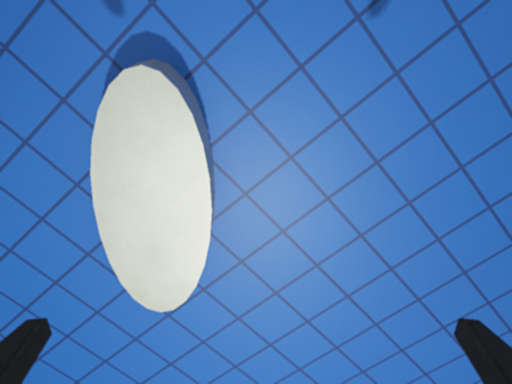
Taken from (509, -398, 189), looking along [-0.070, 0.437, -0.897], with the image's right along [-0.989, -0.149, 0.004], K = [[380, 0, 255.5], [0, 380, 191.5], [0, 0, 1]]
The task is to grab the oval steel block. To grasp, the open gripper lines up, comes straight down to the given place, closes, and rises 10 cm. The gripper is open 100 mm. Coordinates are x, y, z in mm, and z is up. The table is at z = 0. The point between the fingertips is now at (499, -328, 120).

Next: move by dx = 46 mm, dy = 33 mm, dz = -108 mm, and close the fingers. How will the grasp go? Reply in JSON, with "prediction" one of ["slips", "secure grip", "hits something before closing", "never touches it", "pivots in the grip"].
{"prediction": "secure grip"}

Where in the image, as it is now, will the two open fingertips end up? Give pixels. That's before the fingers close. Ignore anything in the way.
(64, 207) and (253, 207)

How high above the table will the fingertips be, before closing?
12 mm

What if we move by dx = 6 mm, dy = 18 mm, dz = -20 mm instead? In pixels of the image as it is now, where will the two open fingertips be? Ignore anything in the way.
(68, 317) and (385, 317)

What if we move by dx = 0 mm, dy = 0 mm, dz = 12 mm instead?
(23, 367) and (481, 367)

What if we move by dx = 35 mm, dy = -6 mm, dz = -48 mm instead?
(12, 196) and (300, 196)

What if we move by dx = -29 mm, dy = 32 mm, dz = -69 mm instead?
(196, 269) and (416, 269)

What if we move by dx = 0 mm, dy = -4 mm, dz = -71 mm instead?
(133, 186) and (376, 187)

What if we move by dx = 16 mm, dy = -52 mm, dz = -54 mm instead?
(66, 64) and (386, 66)
